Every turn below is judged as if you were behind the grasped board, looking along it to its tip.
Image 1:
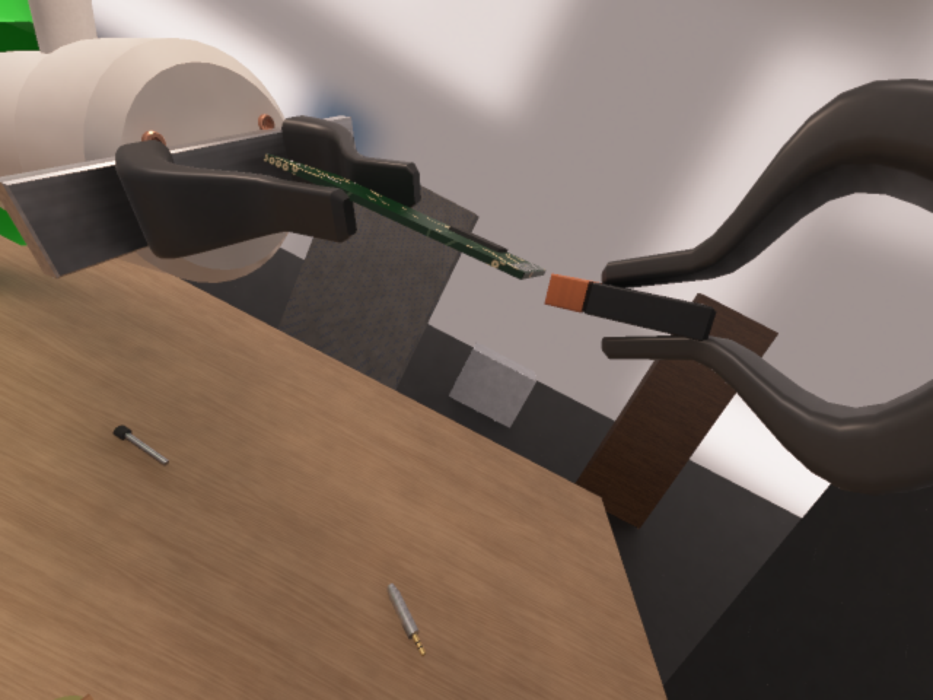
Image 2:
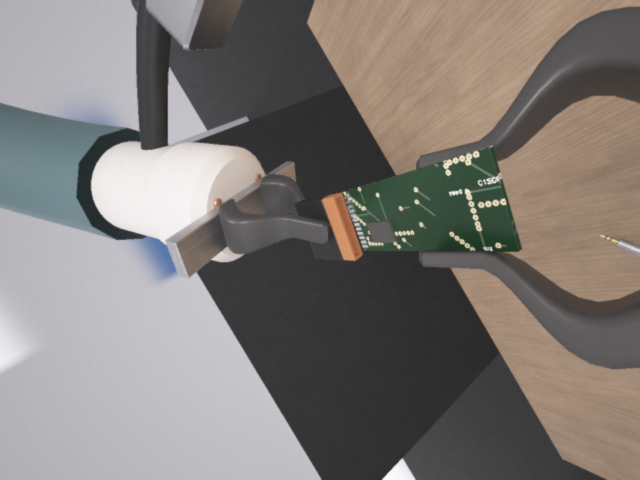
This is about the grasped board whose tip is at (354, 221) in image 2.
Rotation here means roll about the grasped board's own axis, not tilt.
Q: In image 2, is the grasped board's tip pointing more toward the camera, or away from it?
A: away

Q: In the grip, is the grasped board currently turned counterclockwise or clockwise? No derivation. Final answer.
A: counterclockwise
